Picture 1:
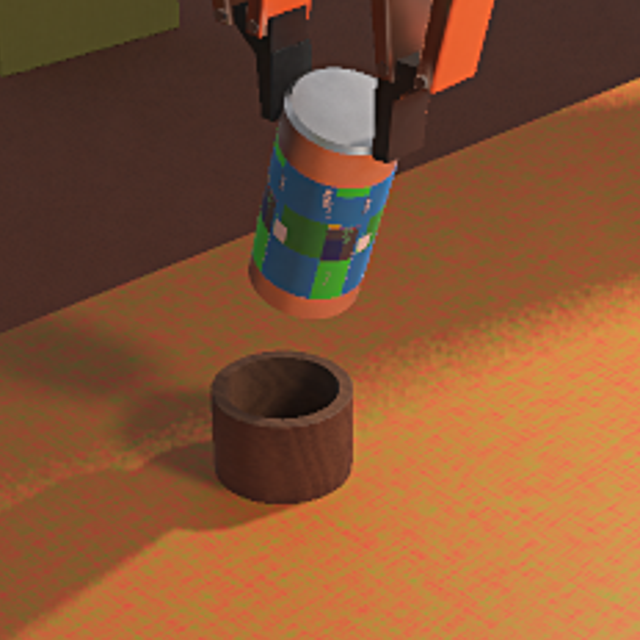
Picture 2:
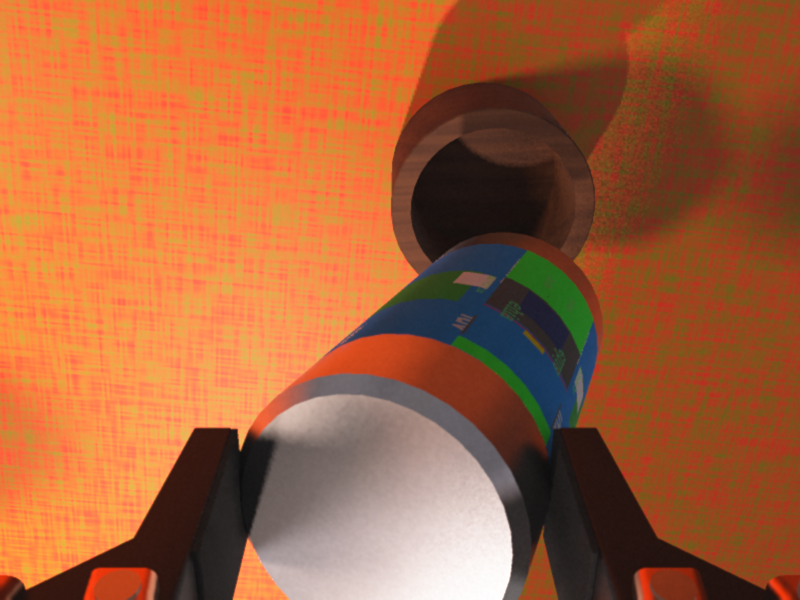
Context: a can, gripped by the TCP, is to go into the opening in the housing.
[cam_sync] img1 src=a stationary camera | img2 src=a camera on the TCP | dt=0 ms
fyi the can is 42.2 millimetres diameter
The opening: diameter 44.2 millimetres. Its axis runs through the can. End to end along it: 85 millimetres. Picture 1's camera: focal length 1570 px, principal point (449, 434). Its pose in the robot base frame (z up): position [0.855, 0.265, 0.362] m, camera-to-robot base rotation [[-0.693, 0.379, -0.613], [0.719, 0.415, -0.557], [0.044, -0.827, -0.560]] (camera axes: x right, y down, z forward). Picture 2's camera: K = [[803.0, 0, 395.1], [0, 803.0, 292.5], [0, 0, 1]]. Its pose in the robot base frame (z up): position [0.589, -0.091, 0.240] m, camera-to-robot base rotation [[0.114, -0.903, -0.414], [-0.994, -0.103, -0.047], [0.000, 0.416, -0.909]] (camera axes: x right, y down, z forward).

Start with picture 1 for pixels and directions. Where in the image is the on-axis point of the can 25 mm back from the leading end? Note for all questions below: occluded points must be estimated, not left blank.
(315, 233)
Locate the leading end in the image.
(303, 279)
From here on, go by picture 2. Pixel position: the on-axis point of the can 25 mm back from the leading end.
(481, 361)
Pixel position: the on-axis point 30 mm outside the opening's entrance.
(507, 251)
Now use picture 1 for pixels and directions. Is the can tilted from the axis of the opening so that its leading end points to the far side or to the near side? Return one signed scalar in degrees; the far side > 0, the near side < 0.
19
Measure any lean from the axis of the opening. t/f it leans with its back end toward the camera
true
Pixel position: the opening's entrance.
(282, 387)
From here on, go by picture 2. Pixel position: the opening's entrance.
(493, 210)
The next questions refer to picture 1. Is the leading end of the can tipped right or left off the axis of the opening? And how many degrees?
Left, 10 degrees
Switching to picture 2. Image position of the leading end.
(508, 321)
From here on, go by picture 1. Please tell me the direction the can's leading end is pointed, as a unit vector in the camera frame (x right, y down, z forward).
[-0.24, 0.60, 0.76]
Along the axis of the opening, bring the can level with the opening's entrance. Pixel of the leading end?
(304, 374)
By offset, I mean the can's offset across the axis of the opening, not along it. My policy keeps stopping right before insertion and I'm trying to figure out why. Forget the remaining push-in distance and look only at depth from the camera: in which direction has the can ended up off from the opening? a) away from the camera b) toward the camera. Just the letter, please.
a
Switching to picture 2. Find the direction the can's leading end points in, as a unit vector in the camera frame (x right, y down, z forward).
[0.34, -0.29, 0.89]
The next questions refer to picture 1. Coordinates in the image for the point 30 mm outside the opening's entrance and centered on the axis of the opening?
(280, 319)
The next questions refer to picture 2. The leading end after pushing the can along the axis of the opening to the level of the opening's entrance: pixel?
(488, 252)
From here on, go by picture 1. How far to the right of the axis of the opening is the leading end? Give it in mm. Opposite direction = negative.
8.6
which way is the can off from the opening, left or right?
right
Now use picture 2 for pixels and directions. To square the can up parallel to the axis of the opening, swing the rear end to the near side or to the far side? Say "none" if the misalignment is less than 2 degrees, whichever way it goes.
Far side
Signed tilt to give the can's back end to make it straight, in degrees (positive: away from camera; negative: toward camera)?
+13°
